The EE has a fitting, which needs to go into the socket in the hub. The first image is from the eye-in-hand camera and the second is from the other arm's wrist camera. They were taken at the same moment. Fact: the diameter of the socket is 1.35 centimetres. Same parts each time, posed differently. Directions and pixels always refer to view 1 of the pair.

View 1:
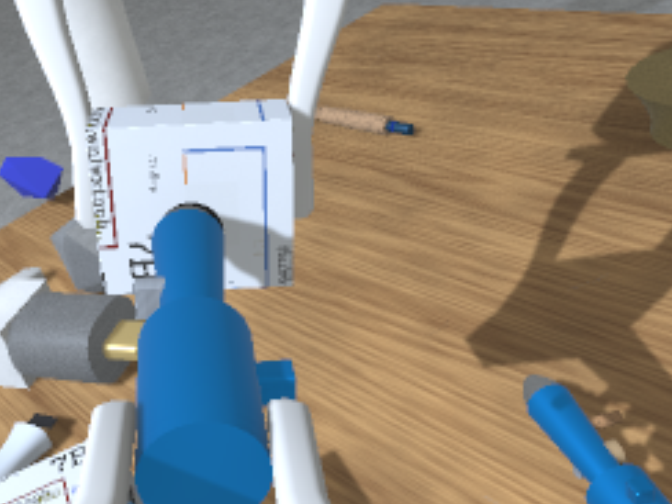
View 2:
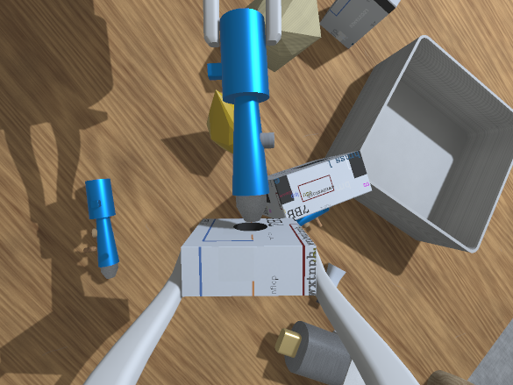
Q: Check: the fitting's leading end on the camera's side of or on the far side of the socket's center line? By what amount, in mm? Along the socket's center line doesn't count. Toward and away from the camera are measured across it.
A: 4 mm to the camera's side

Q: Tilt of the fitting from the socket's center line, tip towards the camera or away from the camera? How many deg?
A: 1° towards

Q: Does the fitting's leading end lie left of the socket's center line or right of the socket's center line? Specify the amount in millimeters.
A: 1 mm left
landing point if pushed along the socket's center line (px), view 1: (186, 213)

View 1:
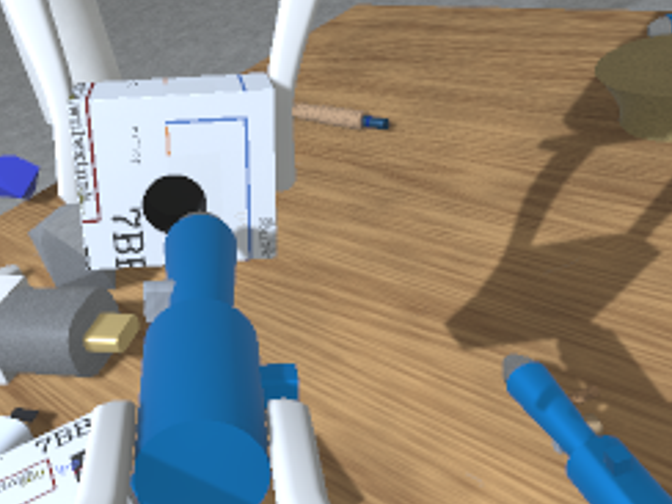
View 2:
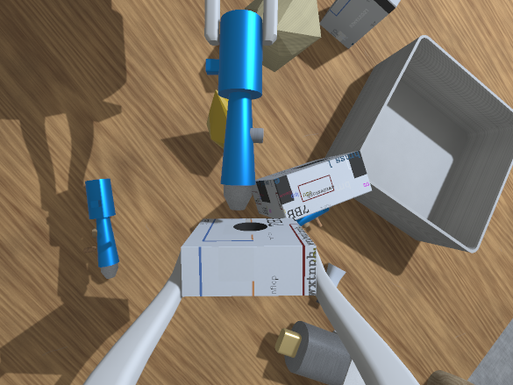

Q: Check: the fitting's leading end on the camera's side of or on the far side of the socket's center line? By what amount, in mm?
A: 2 mm to the far side

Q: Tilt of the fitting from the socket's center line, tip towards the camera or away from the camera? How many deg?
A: 1° towards

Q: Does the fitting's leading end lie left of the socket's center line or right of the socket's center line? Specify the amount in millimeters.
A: 5 mm right
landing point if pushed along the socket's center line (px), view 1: (199, 214)
